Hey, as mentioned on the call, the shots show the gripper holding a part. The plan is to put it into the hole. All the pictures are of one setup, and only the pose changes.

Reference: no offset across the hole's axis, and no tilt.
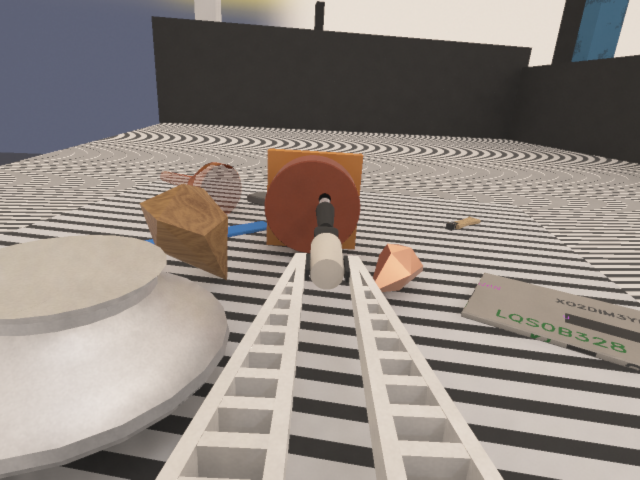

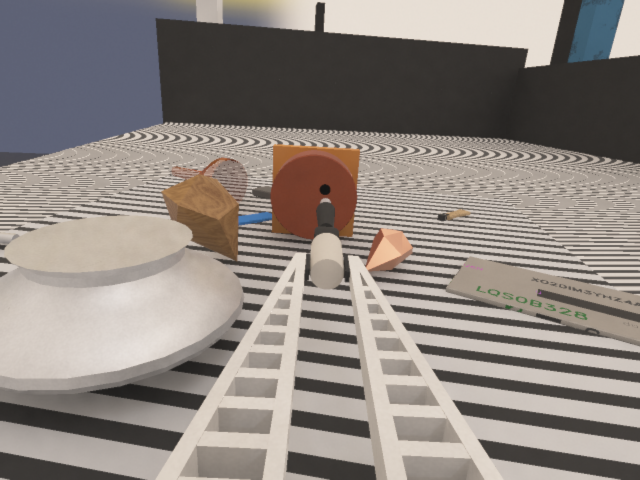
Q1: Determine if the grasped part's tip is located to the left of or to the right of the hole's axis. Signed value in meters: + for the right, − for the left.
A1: 0.0000

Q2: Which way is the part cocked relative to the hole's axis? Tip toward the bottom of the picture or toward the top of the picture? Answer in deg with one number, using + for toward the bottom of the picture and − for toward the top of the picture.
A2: 0

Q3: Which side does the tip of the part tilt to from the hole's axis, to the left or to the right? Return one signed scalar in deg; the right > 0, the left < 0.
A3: 0

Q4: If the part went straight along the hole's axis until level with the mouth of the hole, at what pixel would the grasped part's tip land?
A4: [325, 189]

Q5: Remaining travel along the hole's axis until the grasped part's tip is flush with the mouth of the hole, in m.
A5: Unclear when looking along the axis: about 0.0280 to 0.0550 m. A side view would help.
